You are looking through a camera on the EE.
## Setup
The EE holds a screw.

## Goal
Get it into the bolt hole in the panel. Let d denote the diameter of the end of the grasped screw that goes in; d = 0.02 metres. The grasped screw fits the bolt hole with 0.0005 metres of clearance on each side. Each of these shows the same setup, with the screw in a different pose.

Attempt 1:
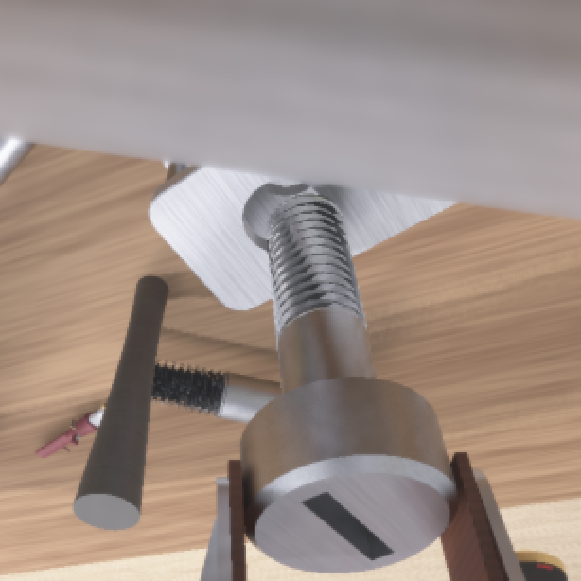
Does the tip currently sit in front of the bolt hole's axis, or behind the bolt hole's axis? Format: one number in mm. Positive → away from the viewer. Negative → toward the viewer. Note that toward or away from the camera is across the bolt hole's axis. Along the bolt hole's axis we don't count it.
1.9

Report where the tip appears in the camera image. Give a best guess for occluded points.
(304, 227)

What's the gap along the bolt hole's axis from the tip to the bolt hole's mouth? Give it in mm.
1.1 mm

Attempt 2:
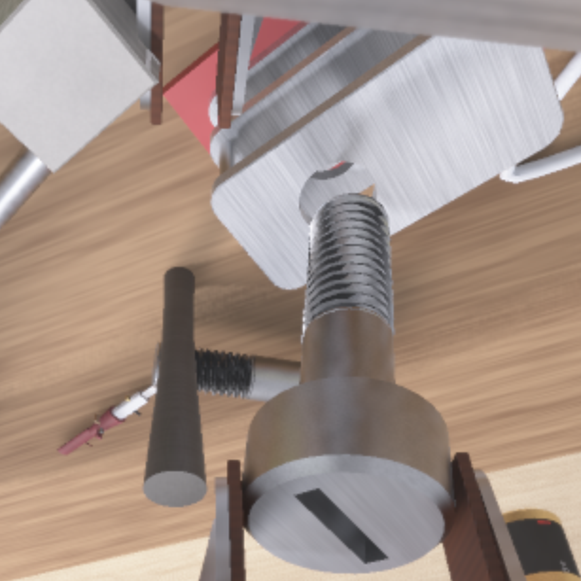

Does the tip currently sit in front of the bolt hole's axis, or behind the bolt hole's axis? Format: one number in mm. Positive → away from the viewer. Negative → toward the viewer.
-4.1

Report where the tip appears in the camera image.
(349, 227)

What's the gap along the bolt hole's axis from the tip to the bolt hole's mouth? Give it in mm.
18.9 mm

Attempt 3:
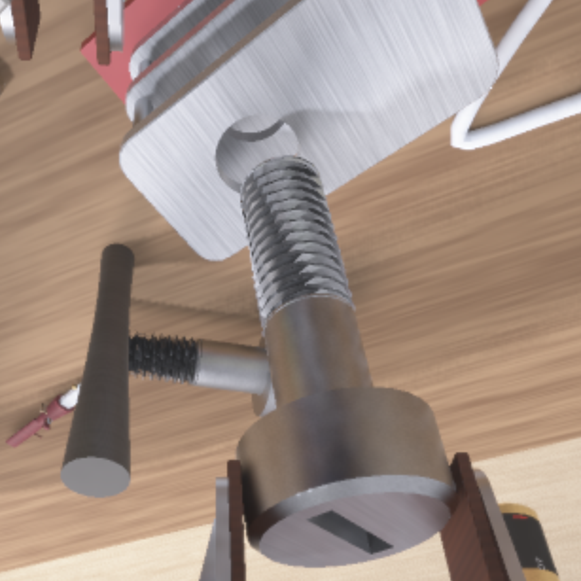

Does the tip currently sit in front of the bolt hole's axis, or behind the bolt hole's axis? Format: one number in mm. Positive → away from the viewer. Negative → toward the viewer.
0.8

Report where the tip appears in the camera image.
(280, 189)

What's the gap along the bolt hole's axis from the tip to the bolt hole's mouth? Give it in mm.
13.8 mm

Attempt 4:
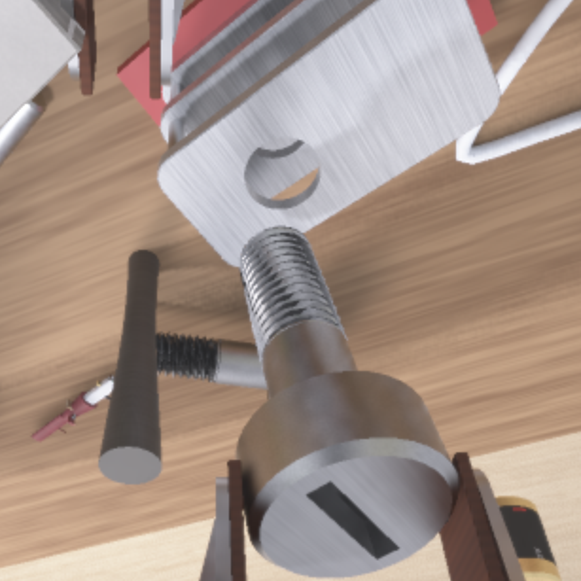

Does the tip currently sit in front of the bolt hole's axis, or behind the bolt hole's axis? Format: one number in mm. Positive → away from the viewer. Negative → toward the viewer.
7.1

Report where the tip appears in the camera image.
(275, 259)

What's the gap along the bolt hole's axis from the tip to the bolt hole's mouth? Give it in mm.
26.5 mm
